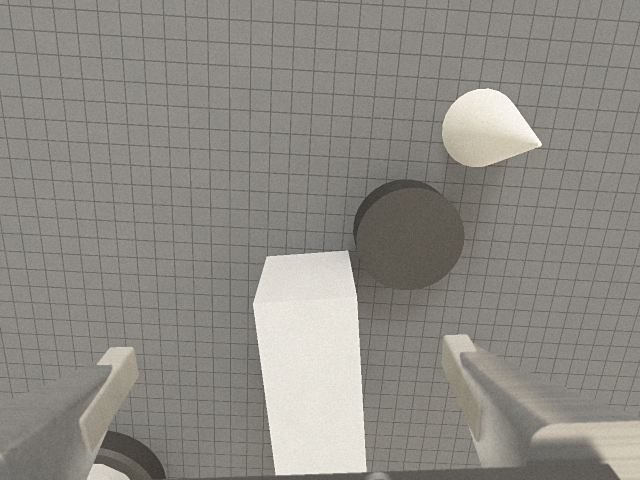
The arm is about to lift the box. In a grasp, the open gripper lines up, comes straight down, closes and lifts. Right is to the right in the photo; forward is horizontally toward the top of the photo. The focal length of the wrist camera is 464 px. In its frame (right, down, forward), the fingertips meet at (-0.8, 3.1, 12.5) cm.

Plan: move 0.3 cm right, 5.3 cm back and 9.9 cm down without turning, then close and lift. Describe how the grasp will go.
The fingers miss it, and close on air.

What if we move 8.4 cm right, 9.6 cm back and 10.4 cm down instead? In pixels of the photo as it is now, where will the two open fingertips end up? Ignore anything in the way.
(381, 405) and (530, 399)

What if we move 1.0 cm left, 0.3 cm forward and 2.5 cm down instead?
(132, 309) and (389, 299)
